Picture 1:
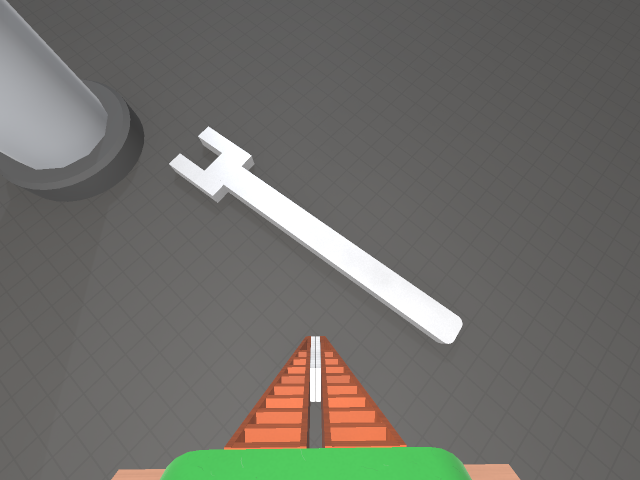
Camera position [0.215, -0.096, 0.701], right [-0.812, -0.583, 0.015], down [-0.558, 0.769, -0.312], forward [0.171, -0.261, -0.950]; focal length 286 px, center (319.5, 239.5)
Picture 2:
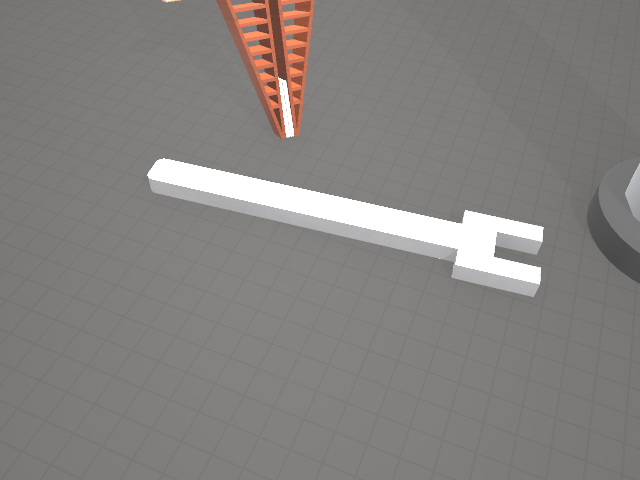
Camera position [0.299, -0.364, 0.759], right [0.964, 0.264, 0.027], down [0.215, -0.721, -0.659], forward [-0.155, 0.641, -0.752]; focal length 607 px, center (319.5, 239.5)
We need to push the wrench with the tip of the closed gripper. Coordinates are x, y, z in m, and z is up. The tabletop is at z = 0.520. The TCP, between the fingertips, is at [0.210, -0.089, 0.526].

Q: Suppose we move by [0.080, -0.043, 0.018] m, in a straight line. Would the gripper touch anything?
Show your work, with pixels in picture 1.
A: Path of the gripper's tip: [315, 350] to [248, 205]
Height above the table: 0.006 m to 0.024 m
Nothing is in the way.
Answer: No.
